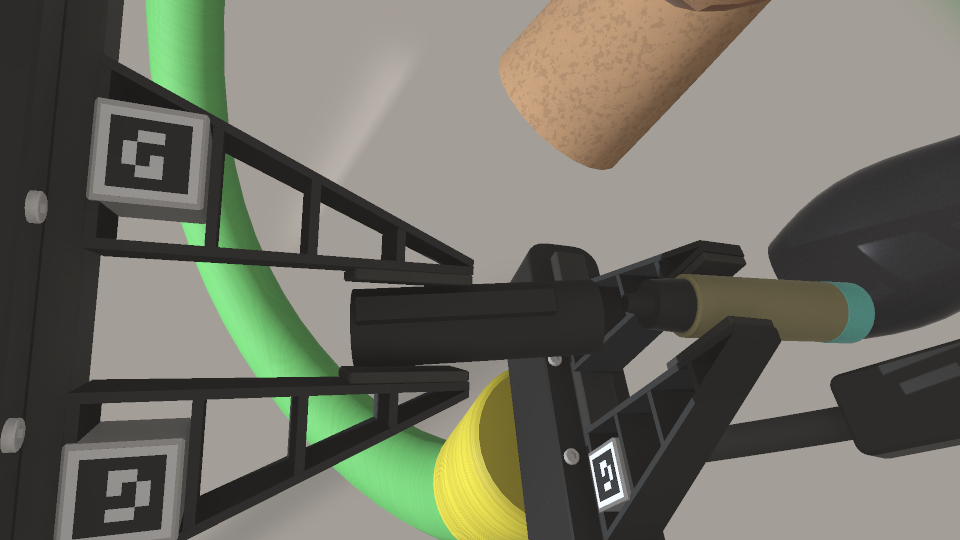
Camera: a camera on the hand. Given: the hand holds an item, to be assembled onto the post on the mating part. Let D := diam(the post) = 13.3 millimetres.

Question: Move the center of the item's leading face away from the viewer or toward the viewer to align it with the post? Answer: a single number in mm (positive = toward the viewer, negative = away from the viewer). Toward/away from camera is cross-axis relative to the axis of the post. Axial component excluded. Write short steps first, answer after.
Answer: Leading end at [592, 316], post at [624, 302]
Gap along the axis ≈ 7.1 mm
Pushed straight on, it lands at [619, 317]
Its miss has a component of 4.3 px away from the viewer
Scale that way ≈ 1.98 px/mm
Offset = 4.3 / 1.98 = 2.2 mm
So: 2.2

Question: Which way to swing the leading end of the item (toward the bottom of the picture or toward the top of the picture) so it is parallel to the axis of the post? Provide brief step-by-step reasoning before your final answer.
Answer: Leading end at [592, 316]
50 mm back along its center line: [378, 327]
If it were straight, that would be at [378, 308]
The difference has a component of 19.9 px toward the bottom of the picture
At about 4.53 px/mm, that's 19.9 / 4.53 = 4.4 mm
Its tail end leans asin(4.4 / 50) = 5° that way, so its leading end points toward the top of the picture
So: down

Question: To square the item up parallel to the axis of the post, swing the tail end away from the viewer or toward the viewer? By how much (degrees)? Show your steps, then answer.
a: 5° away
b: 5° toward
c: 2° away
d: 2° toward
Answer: If it were straight, the item would be seen about 66° from end-on
It's seen about 71° from end-on
Its tail end leans 71 - 66 = 5° away from the viewer, so its leading end points toward the viewer
So: b

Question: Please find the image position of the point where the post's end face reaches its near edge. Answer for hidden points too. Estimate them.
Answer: [628, 303]

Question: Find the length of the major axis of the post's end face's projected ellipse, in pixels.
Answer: 17

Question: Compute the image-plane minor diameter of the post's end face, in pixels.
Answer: 8

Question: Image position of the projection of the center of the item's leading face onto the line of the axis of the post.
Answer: [596, 301]
